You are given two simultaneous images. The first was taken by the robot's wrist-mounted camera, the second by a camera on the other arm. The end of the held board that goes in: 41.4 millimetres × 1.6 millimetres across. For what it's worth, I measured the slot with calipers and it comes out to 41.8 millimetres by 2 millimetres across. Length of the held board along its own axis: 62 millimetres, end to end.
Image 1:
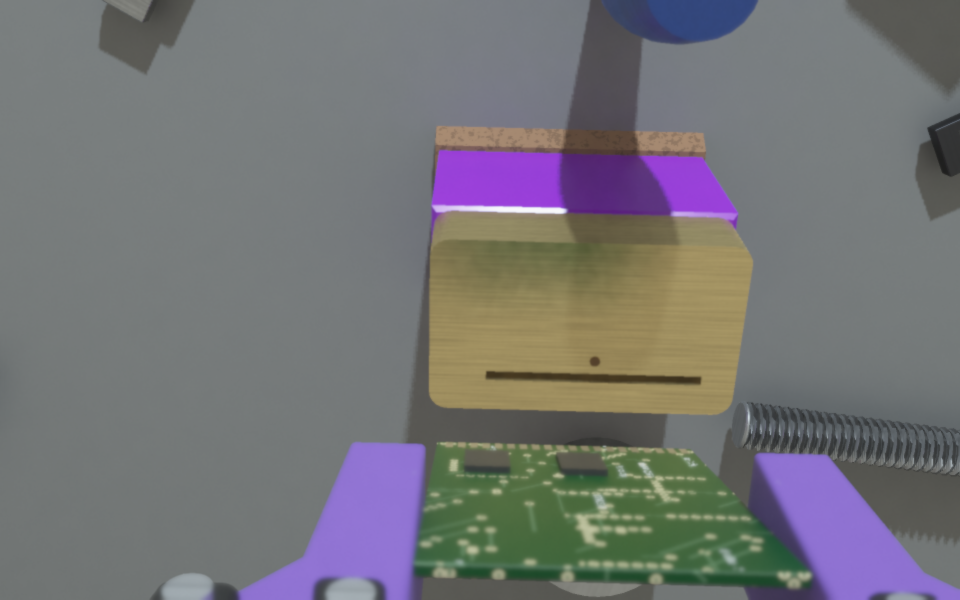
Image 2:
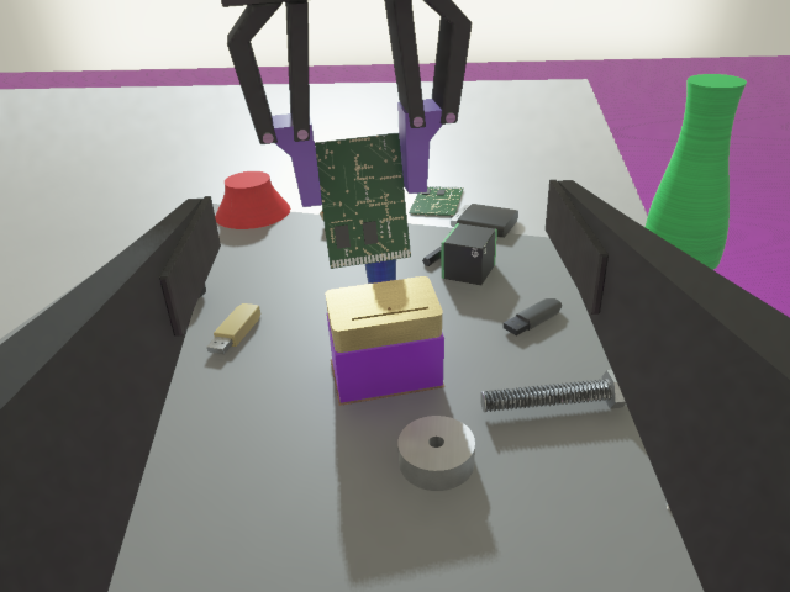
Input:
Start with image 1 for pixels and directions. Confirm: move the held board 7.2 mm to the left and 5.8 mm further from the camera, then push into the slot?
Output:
Not yet. That move goes the wrong way. Swing the held board's rear end 3.9 degrees to the left and 21.1 degrees further from the camera, pivoting on its leading end. Move the held board 7.2 mm to the right and 5.8 mm further from the camera. Then guide it straight in.
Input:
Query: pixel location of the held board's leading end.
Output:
(563, 450)
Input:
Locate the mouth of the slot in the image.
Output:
(593, 378)
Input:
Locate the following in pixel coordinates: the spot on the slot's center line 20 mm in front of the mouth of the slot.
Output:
(604, 434)
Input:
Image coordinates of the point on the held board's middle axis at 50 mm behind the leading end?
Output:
(598, 541)
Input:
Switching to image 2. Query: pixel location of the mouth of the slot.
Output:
(390, 313)
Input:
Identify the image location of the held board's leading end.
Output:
(371, 262)
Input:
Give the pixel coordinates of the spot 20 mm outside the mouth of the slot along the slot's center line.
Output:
(389, 283)
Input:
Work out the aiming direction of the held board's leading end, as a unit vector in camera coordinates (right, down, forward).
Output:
[0.10, 0.94, 0.32]
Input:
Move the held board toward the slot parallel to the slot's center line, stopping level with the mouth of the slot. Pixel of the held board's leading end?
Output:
(373, 310)
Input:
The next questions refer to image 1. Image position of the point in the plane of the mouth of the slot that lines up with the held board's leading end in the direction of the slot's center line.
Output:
(552, 358)
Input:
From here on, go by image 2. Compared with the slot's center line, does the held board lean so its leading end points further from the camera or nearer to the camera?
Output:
Nearer
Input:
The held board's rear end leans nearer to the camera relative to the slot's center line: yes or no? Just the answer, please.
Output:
No
